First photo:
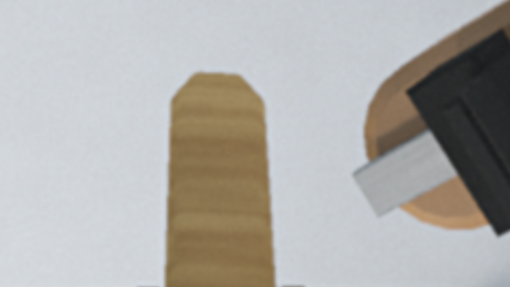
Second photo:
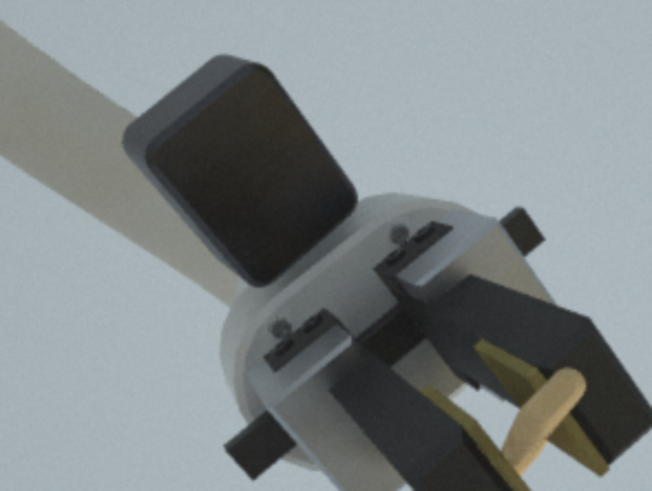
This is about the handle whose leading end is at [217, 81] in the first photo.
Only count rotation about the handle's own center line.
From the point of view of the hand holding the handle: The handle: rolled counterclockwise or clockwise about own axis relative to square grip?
clockwise
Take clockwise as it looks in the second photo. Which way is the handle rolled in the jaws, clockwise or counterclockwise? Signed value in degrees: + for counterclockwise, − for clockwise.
+5
